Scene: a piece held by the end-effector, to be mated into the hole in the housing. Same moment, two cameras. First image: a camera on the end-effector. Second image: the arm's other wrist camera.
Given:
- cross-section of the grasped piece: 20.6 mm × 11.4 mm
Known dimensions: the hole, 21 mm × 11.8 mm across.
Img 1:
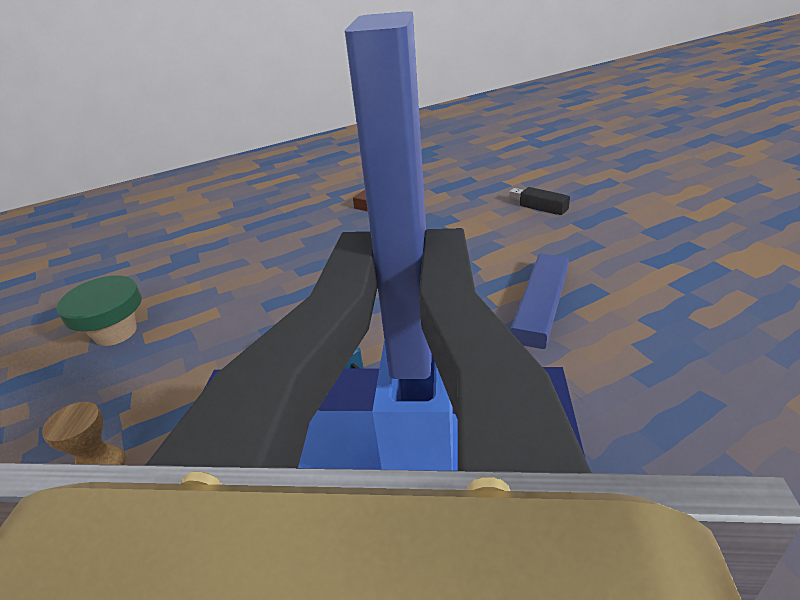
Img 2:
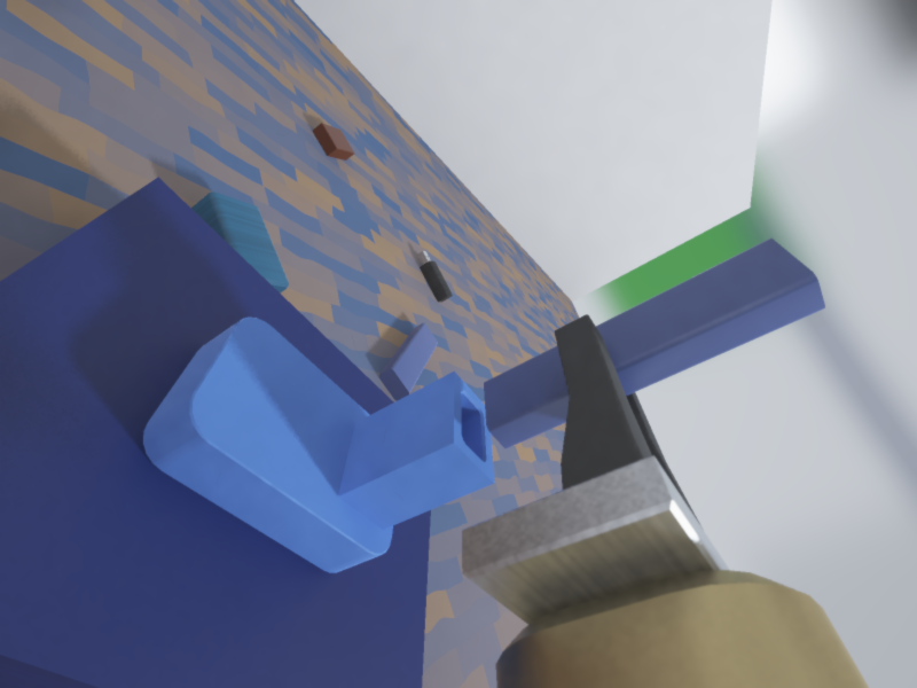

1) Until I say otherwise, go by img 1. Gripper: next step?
It's lined up and straight, so slide it straight in.
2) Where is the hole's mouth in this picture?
(413, 373)
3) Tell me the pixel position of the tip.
(411, 353)
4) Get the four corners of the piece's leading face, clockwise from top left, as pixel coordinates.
(395, 331), (432, 330), (430, 379), (388, 379)
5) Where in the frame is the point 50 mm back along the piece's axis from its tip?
(396, 190)
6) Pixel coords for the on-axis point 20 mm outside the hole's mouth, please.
(408, 319)
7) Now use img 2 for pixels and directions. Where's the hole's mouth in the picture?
(473, 424)
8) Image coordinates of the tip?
(494, 414)
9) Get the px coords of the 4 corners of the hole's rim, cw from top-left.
(462, 389), (482, 411), (485, 462), (462, 439)
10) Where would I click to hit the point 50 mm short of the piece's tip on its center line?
(655, 338)
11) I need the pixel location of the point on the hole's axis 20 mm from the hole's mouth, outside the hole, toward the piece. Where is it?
(530, 397)
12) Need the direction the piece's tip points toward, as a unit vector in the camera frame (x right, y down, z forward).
[-0.83, 0.45, 0.34]
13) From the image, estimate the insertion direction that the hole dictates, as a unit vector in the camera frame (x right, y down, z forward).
[-0.83, 0.45, 0.34]
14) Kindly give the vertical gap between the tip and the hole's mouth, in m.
0.008 m
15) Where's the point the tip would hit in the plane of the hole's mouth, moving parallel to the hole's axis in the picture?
(473, 424)
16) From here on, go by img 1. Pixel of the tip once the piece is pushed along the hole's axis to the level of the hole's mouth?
(413, 373)
